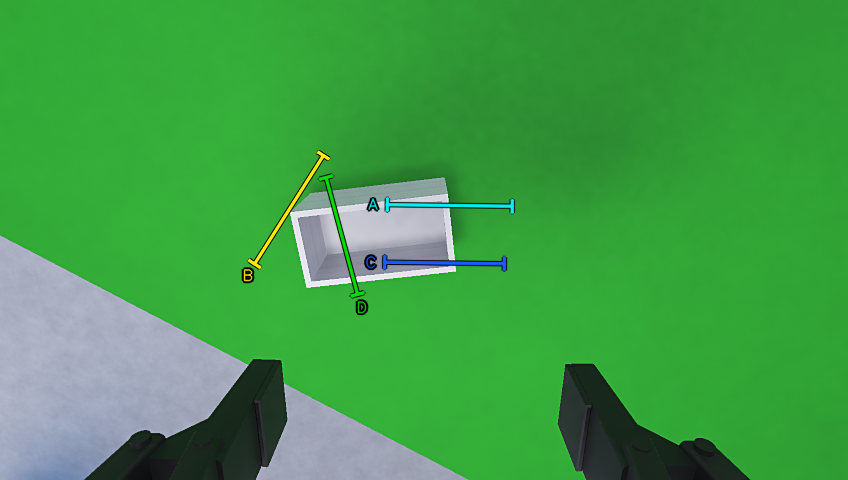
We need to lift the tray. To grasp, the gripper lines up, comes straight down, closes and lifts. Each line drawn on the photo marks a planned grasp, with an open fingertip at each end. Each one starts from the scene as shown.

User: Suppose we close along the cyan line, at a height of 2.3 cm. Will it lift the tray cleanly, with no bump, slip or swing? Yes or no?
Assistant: No

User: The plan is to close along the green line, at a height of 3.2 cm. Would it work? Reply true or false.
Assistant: true
